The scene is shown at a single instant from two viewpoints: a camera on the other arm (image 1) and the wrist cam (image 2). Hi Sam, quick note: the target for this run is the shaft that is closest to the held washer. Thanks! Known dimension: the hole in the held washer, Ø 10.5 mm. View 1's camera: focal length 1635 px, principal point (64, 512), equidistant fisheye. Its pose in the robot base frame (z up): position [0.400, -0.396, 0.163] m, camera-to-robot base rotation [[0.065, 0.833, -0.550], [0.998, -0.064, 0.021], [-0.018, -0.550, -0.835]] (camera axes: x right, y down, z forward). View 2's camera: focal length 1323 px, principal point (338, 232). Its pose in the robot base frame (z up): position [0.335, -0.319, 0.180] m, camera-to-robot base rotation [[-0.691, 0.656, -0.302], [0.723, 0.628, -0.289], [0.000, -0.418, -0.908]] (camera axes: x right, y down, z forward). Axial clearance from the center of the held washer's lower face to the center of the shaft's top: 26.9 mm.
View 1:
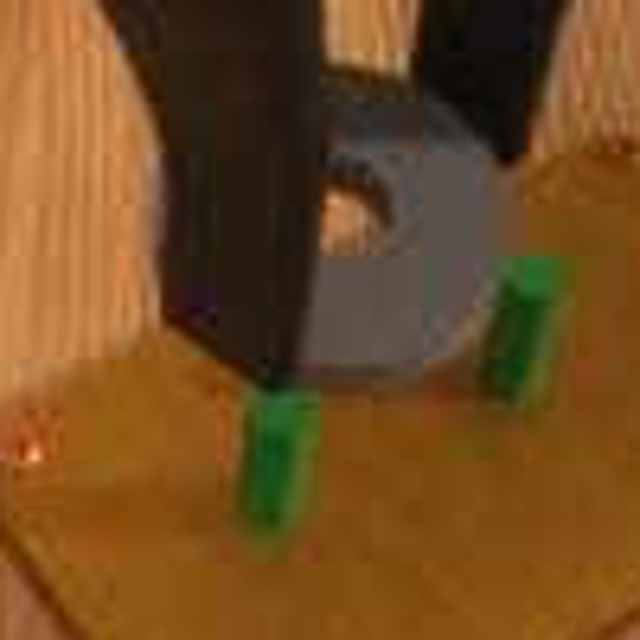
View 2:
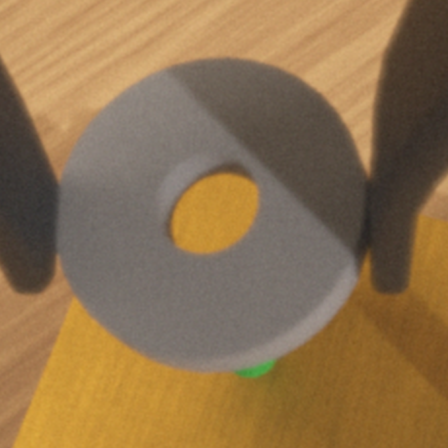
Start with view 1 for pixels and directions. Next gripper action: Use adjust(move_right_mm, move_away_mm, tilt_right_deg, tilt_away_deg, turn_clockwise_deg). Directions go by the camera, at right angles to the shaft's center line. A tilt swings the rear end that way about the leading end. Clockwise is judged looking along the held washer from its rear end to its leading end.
adjust(-1.8, 1.2, 0, 11, 0)
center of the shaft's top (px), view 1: (281, 405)
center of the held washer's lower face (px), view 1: (325, 239)
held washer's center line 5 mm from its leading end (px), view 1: (330, 209)
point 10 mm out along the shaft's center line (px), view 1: (290, 344)
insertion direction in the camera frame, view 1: [0.02, 0.55, 0.84]
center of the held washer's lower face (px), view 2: (221, 221)
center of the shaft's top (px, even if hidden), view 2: (240, 299)
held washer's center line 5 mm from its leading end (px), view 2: (209, 205)
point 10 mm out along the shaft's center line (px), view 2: (234, 267)
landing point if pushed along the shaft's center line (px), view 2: (238, 315)
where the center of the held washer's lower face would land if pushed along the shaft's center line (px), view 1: (297, 417)
